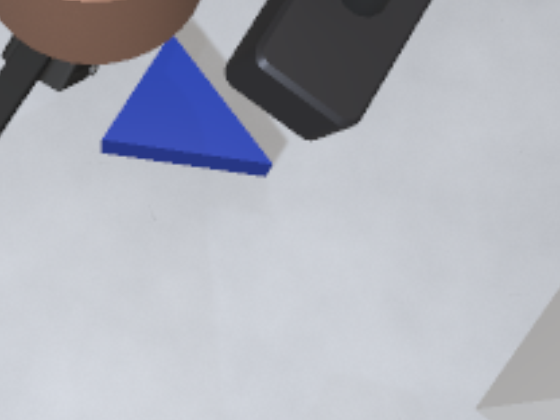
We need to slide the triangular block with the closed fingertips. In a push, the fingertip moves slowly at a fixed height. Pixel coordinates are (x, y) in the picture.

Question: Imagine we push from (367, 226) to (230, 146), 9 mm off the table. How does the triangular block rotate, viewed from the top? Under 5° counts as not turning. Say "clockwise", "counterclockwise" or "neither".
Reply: neither
